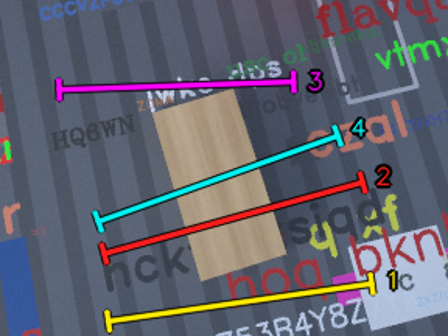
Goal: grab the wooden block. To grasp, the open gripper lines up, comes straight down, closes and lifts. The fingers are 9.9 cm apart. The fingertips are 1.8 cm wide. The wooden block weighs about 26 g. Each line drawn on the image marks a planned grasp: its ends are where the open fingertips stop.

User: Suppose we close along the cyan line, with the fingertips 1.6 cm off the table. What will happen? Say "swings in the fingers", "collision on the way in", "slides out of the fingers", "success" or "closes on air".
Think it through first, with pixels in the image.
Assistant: Open fingertips: [98, 221] and [337, 135]
Way in: clear.
The fingers overlap it by 0.4 cm from their tips.
Width at the pads: 3.3 cm
Once gripped, the pads press on it head-on.
Weight: about 26 g
Center of mass: [217, 184], 0.2 cm horizontally from the middle of where it's gripped
The pads can hold that.
Answer: success
